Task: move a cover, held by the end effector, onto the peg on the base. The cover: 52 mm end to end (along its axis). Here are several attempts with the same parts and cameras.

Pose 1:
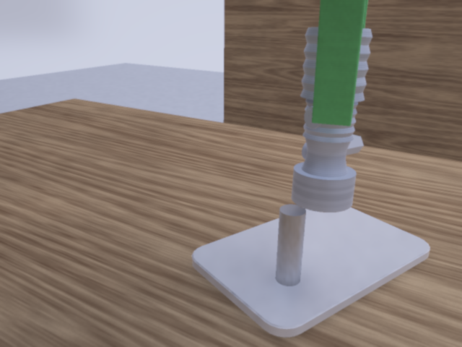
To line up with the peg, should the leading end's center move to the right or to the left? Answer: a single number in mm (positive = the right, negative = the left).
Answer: -8.8
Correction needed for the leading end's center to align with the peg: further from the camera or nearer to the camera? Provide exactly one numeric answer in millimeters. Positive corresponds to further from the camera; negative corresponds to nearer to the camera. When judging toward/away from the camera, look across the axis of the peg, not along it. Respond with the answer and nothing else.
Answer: 0.3
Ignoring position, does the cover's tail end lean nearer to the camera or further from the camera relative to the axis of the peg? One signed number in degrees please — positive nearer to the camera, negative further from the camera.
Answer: -3

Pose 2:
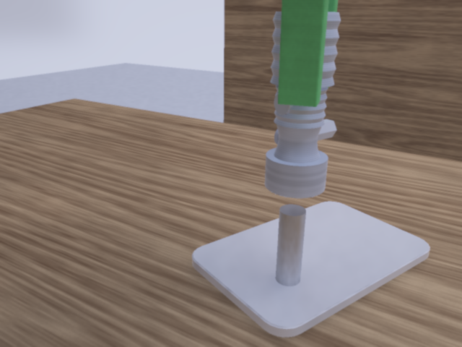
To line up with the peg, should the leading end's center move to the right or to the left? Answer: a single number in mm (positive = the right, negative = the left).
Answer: 0.0
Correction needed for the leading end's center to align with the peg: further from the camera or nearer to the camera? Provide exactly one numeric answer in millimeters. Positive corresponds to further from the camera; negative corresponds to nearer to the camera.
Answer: 0.0
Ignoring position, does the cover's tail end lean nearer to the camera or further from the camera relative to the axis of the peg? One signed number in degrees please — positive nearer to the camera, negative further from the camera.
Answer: 0

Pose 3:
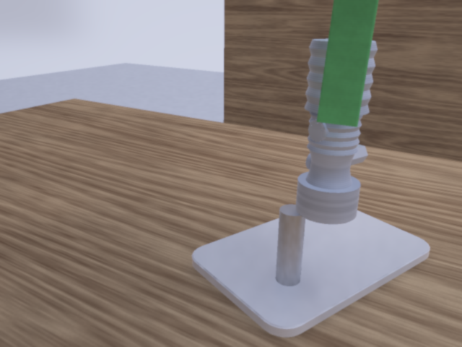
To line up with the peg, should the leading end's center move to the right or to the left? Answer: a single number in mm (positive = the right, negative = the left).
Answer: -10.4
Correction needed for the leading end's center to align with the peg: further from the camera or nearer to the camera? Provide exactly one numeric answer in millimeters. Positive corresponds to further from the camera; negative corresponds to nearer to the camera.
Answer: 0.9
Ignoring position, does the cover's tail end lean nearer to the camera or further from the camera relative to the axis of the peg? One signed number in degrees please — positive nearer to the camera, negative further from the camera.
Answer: -1

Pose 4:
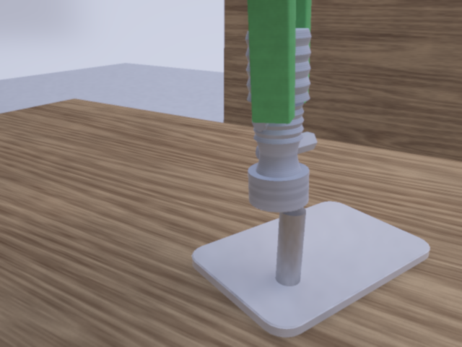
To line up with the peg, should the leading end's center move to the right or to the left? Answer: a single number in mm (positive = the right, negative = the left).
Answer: 4.8
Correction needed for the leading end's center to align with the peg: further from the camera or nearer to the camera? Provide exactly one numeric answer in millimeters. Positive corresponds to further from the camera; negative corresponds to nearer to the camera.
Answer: 1.1
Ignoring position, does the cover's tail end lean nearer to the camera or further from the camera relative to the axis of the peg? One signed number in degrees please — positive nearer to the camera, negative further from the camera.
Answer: 0

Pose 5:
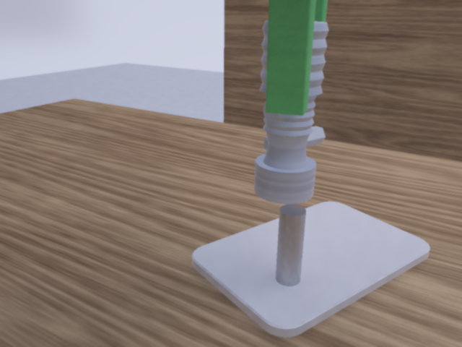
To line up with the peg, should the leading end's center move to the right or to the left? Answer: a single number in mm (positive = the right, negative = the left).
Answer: 3.4
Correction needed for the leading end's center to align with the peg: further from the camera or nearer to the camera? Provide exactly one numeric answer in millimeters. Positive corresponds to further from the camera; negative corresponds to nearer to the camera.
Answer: -0.7
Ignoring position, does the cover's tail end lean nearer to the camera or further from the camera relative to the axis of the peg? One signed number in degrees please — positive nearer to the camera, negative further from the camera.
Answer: 0

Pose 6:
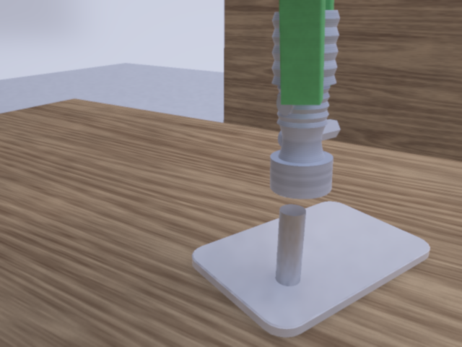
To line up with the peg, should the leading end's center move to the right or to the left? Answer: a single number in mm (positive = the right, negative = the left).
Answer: -1.9
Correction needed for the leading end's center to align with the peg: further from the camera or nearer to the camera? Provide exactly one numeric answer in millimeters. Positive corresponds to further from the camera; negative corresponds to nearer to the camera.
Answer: 1.4
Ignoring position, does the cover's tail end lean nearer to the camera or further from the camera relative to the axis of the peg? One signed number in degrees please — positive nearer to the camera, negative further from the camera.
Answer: -2

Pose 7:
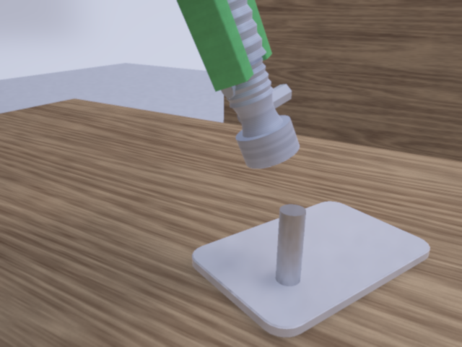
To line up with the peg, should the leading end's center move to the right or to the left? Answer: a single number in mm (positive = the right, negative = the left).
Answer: 7.7
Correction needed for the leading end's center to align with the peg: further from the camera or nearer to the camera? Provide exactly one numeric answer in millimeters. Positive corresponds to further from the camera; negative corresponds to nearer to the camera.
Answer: -10.4
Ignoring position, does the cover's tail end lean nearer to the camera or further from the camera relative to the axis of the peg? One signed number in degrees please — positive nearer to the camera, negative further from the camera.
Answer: 4

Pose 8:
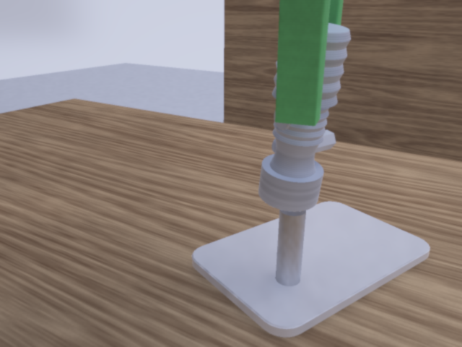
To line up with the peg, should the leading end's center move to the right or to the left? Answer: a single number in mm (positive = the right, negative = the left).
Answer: 1.9
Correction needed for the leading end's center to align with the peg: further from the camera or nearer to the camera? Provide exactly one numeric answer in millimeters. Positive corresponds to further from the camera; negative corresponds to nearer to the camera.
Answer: 1.1
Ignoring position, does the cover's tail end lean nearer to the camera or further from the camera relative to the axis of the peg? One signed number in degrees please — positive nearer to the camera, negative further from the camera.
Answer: 7
